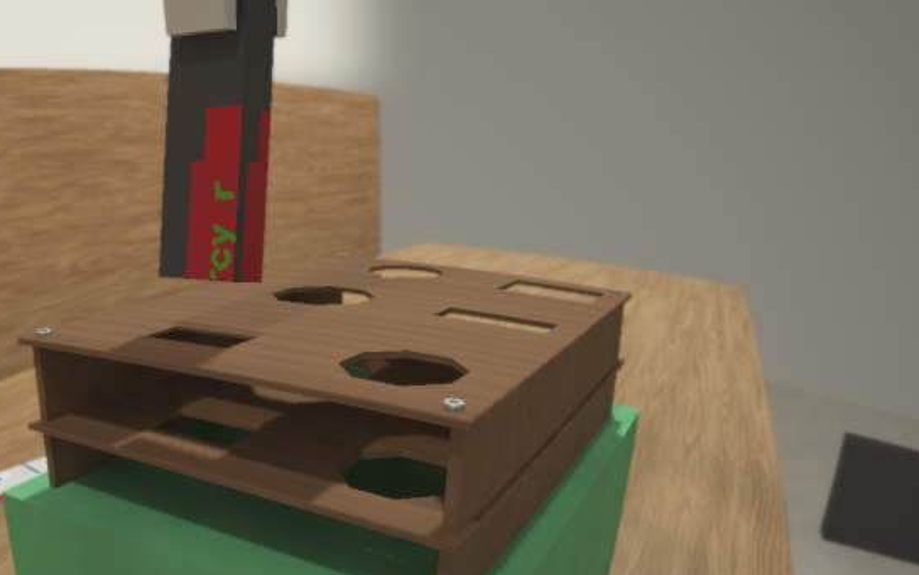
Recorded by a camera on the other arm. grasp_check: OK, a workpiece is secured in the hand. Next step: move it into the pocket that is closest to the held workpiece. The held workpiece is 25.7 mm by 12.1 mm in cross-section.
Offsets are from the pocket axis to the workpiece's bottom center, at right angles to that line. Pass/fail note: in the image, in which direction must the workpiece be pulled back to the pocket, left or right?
Left
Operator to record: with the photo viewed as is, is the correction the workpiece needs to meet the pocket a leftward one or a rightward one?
Leftward
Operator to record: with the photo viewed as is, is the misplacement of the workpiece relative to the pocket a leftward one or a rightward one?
Rightward
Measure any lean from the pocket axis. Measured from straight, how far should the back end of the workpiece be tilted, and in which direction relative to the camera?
8°, toward the camera
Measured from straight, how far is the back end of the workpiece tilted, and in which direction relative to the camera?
8°, away from the camera
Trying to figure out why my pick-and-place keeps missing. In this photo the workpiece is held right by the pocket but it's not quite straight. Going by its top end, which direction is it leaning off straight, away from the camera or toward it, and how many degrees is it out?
Away from the camera, 8°
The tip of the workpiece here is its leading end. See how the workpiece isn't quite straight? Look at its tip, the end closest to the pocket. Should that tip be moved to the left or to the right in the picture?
Right
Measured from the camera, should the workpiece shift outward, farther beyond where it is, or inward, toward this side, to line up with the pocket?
Inward
